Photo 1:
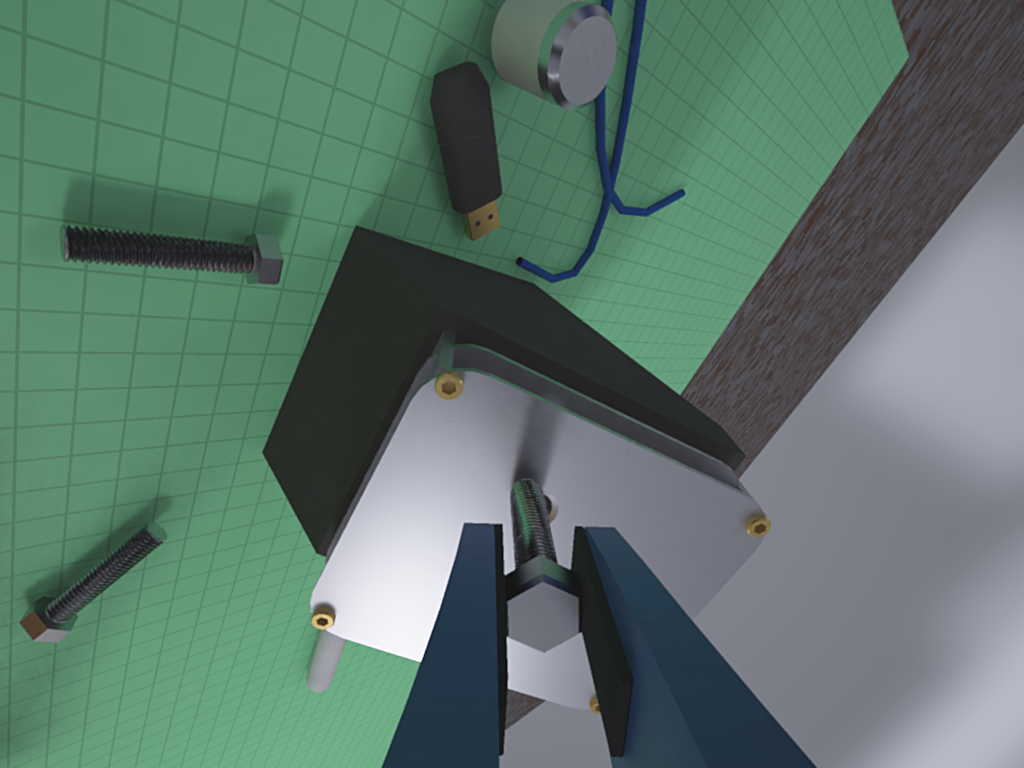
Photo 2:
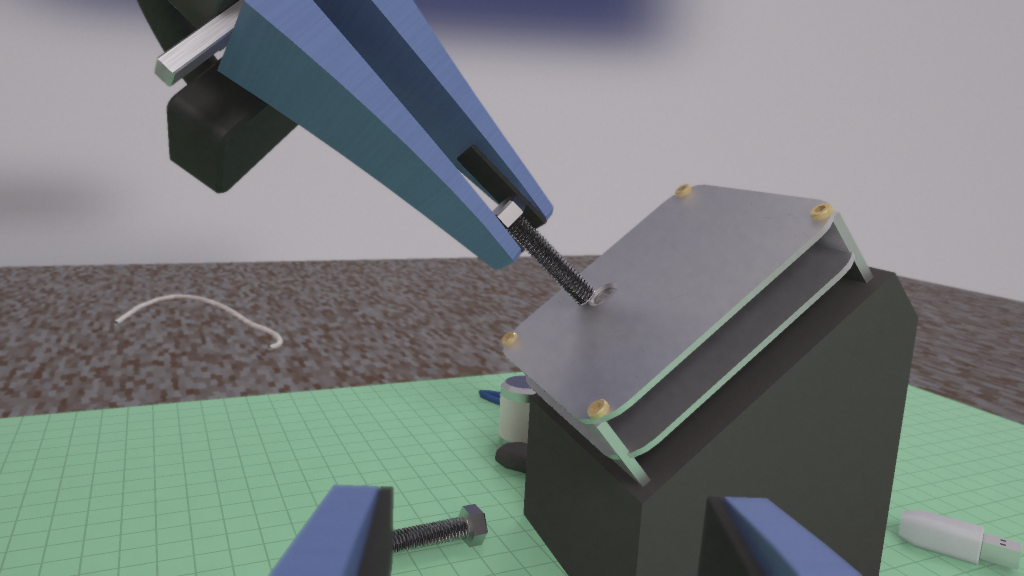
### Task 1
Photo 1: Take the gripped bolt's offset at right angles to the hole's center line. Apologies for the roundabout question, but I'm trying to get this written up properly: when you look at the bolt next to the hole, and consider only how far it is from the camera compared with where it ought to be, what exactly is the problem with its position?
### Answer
It's too close to the camera

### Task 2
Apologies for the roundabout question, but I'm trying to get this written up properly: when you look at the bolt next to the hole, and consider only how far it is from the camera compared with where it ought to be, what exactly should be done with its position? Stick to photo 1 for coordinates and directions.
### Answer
Move it farther from the camera

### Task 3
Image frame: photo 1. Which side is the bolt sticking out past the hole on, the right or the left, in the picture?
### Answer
left

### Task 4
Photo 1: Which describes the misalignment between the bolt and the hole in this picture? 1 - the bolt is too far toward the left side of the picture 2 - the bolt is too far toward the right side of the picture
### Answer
1

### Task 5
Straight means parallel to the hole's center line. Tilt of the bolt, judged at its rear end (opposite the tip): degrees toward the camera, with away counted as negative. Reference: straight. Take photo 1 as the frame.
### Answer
11.0°
